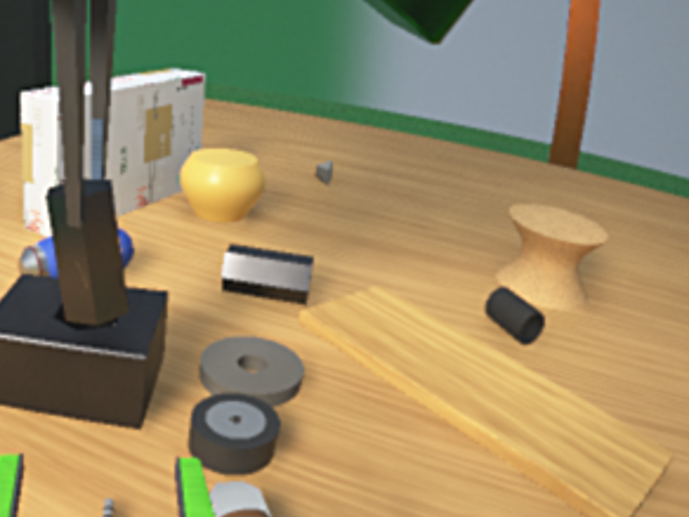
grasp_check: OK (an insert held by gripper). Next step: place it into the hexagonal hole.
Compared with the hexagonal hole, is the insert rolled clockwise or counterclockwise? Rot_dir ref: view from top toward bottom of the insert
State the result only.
counterclockwise
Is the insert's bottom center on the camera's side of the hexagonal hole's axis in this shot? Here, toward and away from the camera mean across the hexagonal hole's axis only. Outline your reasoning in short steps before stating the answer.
Bottom at (97, 309), hexagonal hole at (87, 312)
Gap along the axis ≈ 10.2 mm
Pushed straight in, it lands at (97, 333)
Its miss has a component of 20.5 px towards the camera
Scale that way ≈ 1.3 px/mm
Offset = 20.5 / 1.3 = 15.8 mm
Answer: yes
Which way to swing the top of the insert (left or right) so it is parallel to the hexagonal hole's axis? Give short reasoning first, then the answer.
Bottom at (97, 309)
30 mm back along its center line: (85, 232)
If it were straight, that would be at (98, 233)
The difference has a component of 12.8 px left
At about 2.87 px/mm, that's 12.8 / 2.87 = 4.5 mm
Its top leans asin(4.5 / 30) = 9° that way, so its bottom points right
Answer: right
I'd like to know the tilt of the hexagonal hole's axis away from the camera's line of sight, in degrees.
61 degrees
